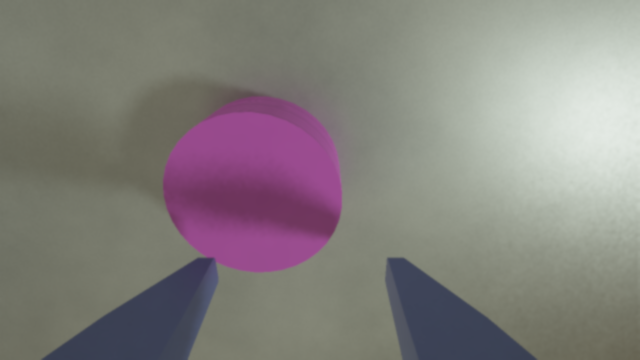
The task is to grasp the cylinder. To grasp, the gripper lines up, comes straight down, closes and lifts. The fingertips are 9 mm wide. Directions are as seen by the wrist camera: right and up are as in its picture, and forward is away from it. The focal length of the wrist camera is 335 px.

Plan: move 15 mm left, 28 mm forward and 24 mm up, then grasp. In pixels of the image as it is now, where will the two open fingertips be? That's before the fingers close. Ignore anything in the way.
(200, 186) and (332, 185)

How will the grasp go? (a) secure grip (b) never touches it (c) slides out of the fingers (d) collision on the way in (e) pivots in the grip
d

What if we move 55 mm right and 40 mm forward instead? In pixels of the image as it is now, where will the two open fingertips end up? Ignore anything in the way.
(378, 242) and (498, 242)

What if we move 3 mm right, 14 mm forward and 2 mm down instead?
(239, 263) and (387, 263)

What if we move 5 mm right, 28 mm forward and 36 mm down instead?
(253, 344) and (385, 344)

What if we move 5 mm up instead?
(217, 252) and (385, 251)

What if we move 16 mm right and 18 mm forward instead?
(278, 254) and (421, 254)

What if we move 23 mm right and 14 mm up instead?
(295, 222) and (465, 222)
